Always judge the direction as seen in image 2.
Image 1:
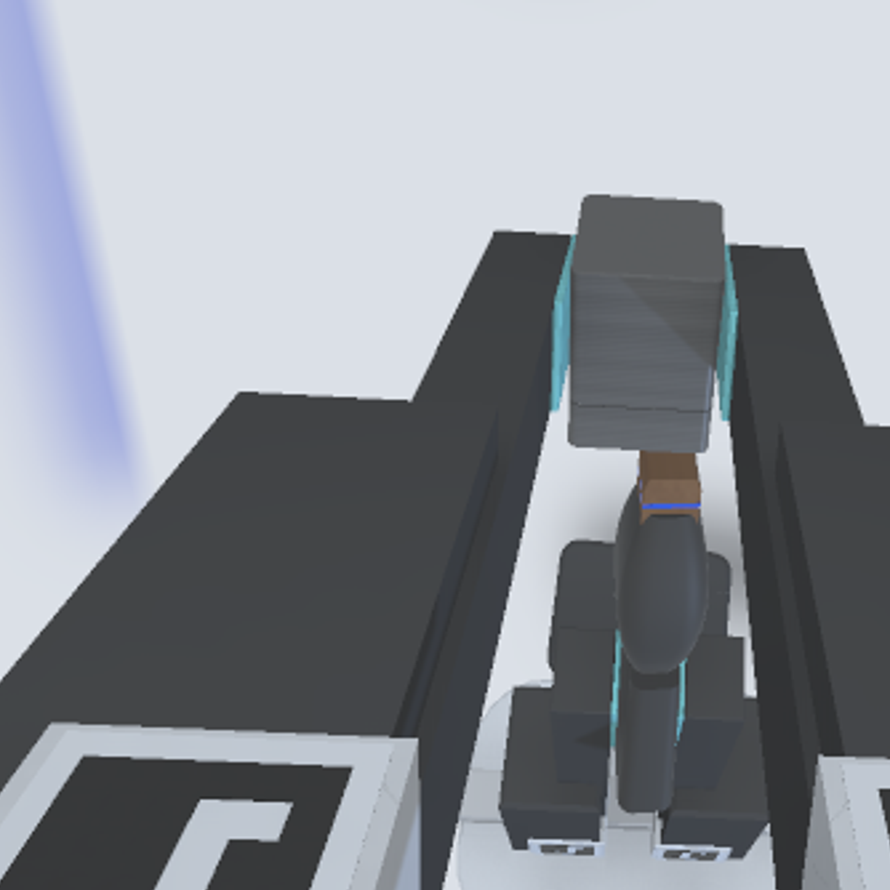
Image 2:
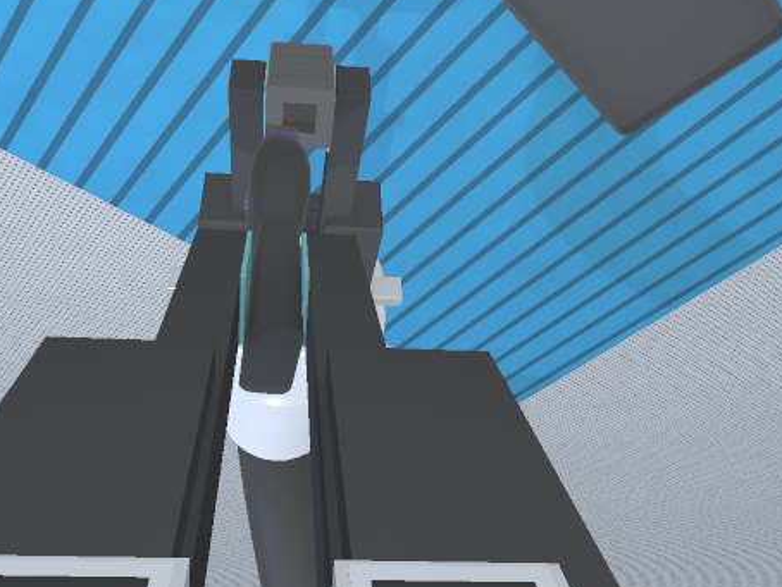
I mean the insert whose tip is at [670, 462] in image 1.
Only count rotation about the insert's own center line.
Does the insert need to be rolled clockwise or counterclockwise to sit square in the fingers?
Counterclockwise
